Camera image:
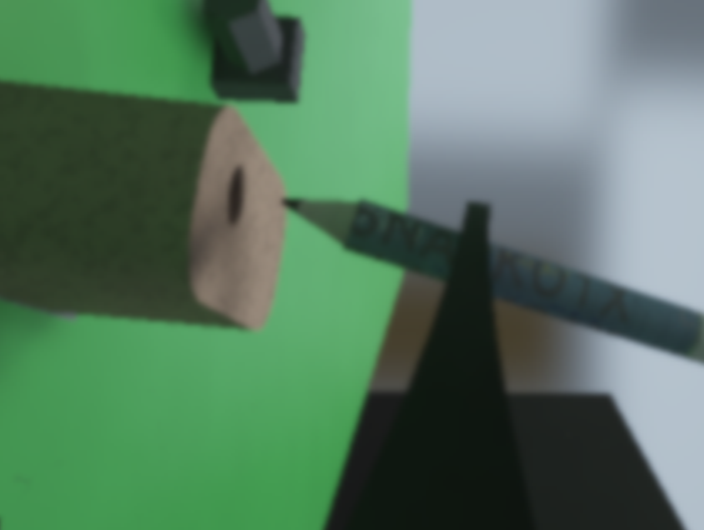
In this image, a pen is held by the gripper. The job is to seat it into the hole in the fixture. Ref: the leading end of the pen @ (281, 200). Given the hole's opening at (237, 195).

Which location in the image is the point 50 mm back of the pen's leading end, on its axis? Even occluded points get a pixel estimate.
(542, 285)
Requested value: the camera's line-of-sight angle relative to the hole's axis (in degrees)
75°
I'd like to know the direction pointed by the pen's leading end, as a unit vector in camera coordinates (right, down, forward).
[-0.92, -0.32, -0.20]
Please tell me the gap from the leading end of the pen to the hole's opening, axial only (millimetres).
7.8 mm
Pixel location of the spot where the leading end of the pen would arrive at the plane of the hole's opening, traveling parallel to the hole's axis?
(236, 196)
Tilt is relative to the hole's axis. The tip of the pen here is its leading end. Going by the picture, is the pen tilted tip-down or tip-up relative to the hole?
tip-up
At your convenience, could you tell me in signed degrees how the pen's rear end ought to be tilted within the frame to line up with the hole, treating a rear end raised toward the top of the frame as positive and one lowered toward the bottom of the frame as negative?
+13°
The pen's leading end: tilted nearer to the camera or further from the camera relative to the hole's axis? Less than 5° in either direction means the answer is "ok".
nearer
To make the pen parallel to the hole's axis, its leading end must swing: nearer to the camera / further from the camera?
further
